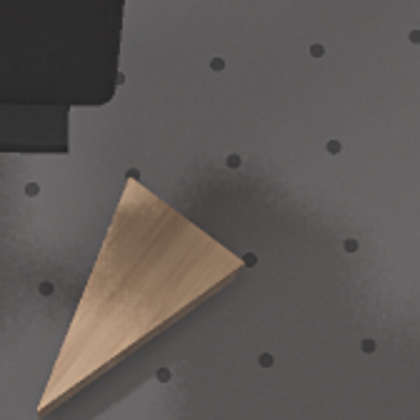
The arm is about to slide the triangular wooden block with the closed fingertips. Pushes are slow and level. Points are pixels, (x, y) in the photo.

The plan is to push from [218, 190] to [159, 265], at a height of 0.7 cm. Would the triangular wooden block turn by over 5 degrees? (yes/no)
no
